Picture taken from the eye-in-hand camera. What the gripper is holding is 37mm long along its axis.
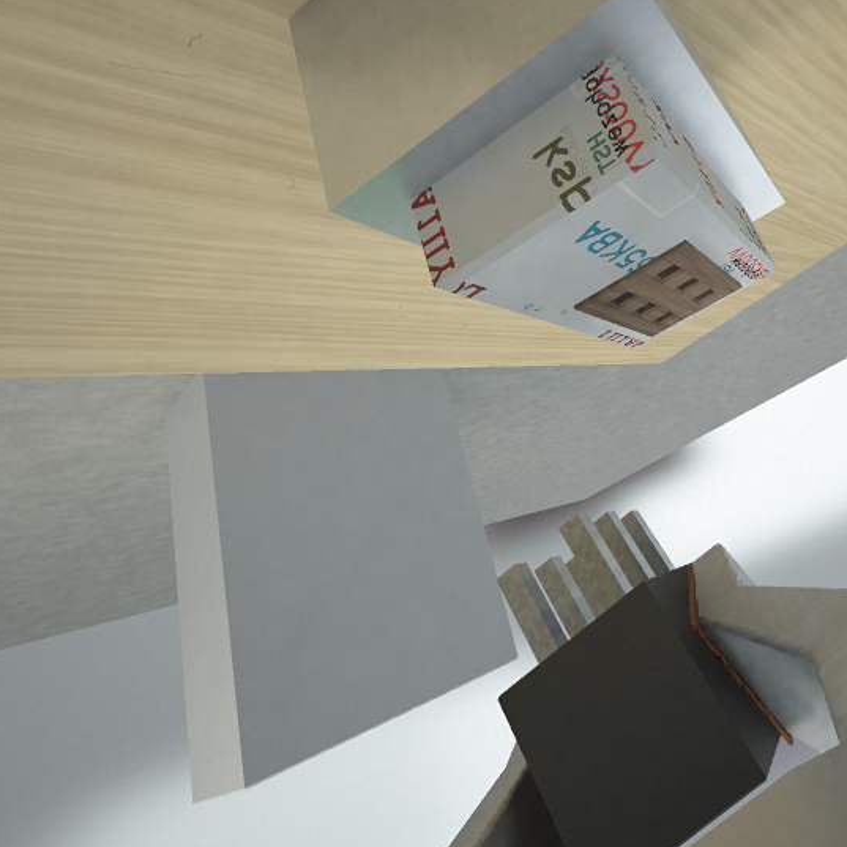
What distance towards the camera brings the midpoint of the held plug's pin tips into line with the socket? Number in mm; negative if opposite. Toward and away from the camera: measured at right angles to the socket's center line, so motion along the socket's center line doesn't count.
-28.1
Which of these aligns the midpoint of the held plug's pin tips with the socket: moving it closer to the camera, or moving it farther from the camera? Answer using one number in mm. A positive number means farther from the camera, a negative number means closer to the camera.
28.1
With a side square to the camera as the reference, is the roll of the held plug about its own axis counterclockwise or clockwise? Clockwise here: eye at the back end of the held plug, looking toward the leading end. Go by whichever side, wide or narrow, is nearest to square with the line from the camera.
counterclockwise
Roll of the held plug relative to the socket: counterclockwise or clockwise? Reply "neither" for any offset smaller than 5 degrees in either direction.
clockwise
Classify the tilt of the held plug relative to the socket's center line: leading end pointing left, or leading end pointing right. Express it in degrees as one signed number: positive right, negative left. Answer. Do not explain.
-13
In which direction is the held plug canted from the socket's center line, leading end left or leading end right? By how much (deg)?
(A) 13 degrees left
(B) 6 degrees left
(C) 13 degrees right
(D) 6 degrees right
A
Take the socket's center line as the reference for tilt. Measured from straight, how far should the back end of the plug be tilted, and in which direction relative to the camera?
5°, away from the camera
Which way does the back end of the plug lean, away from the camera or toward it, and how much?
Toward the camera, 5 degrees.
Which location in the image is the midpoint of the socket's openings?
[666, 298]
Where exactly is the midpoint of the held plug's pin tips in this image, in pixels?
[574, 540]
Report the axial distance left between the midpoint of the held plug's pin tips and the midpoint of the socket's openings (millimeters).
44.2
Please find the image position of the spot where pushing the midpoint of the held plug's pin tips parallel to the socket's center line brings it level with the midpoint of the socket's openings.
[500, 308]
